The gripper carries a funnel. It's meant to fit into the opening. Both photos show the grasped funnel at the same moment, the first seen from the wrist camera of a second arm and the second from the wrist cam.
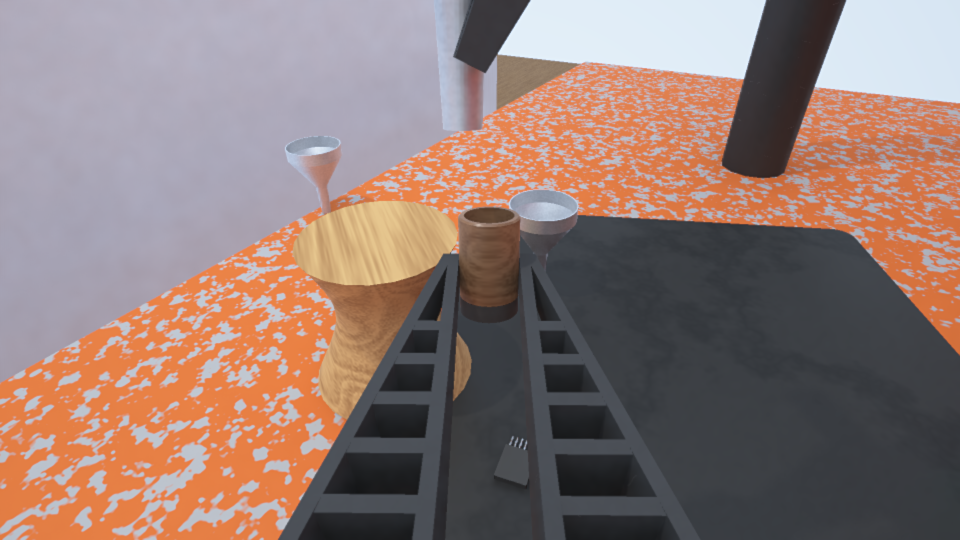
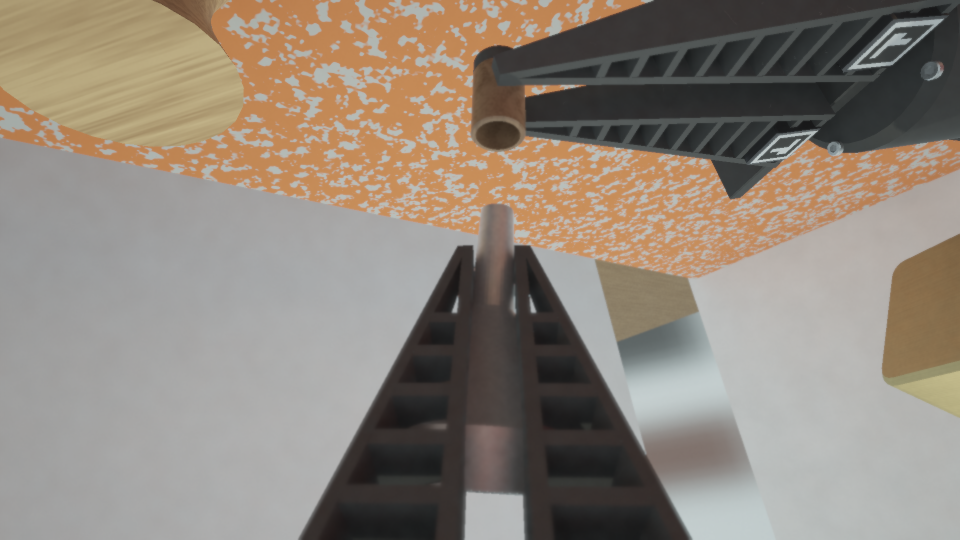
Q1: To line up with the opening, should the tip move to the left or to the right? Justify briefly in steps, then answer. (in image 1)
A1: Tip at [462, 128], opening at [489, 215]
Gap along the axis ≈ 19.2 mm
Pushed straight in, it lands at [464, 216]
Its miss has a component of 24.6 px to the left
Scale that way ≈ 4.45 px/mm
Offset = 24.6 / 4.45 = 5.5 mm
Answer: right

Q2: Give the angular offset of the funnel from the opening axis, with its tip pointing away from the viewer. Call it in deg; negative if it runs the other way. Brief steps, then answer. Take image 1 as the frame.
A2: If it were straight, the funnel would be seen about 82° from end-on
It's seen about 84° from end-on
Its rear end leans 84 - 82 = 2° away from the viewer, so its tip points toward the viewer
Answer: -2

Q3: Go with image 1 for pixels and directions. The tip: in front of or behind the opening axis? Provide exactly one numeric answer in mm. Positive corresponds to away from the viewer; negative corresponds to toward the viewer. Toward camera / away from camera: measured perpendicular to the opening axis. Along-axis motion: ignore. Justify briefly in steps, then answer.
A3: Image 1: tip at [462, 128], opening at [489, 215]
Image 2: tip at [497, 211], opening at [498, 135]
Let g be the gap along the axis, d the offset away from image 1's camera, and s the offset to the right in image 1
s ≈ -5.5 mm
In image 1 it looks 18.0 mm out along the axis: 0.95 g + 0.31 d + 0.01 s = 18.0
In image 2 it looks 0.1 mm across the axis (right is positive): -0.99 d + 0.13 s = 0.1
Solving: g = 19.3 mm, d = -0.8 mm
Answer: -0.8
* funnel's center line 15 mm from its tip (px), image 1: [461, 50]
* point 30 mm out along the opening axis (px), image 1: [489, 72]
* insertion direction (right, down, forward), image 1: [0.01, 0.91, 0.41]
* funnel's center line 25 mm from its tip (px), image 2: [492, 305]
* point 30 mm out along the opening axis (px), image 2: [496, 240]
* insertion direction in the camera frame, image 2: [0.03, -0.91, 0.41]
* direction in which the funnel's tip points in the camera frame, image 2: [0.06, -0.91, 0.41]
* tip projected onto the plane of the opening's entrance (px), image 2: [498, 149]

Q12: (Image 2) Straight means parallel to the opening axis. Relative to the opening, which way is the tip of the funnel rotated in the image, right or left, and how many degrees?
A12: Right, 2 degrees

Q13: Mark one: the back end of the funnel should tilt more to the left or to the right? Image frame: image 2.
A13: right

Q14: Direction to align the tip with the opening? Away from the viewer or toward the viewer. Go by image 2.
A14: toward

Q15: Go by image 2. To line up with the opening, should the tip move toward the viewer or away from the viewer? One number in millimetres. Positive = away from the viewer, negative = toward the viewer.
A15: -5.6
